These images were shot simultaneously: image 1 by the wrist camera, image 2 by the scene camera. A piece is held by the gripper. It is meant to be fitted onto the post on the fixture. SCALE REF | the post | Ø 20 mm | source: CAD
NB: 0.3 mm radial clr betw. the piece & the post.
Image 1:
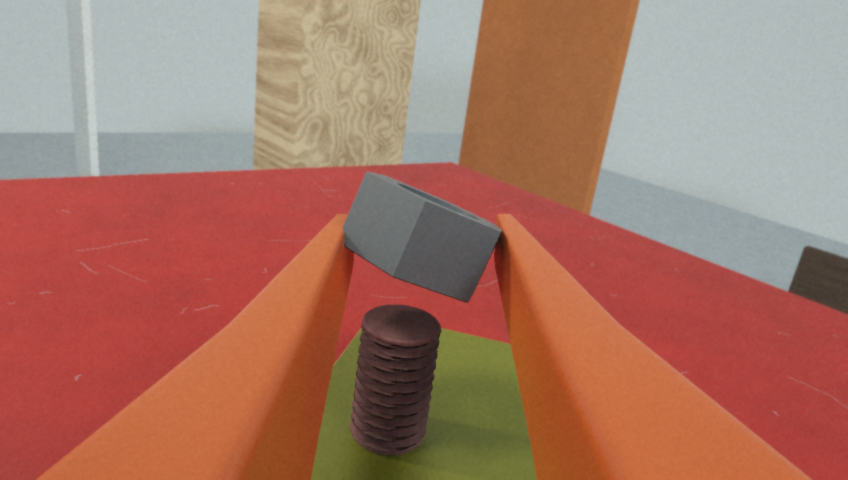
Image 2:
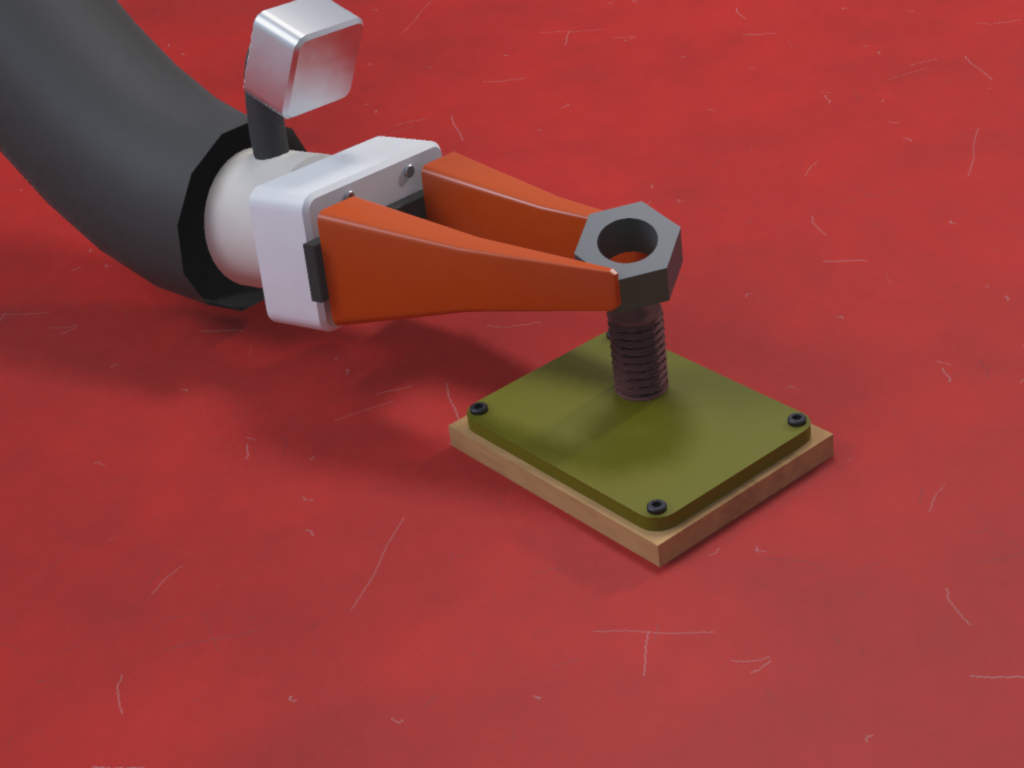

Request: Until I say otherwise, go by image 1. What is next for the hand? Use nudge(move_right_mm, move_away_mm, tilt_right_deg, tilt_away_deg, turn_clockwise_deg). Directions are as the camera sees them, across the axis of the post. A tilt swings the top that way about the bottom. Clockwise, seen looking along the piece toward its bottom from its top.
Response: nudge(0.0, 0.1, -16, -12, 0)
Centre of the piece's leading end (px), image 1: (409, 268)
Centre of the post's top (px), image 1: (402, 321)
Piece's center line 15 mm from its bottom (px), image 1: (434, 209)
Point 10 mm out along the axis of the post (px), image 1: (407, 283)
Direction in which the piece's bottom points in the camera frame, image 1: [-0.40, 0.91, 0.12]
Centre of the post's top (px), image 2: (634, 309)
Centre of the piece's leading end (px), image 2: (631, 274)
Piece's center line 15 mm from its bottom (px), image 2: (627, 244)
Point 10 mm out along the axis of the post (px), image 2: (632, 284)
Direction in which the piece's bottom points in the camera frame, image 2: [0.12, 0.62, 0.78]
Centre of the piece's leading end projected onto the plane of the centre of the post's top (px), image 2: (634, 309)
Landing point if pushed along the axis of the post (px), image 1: (402, 321)
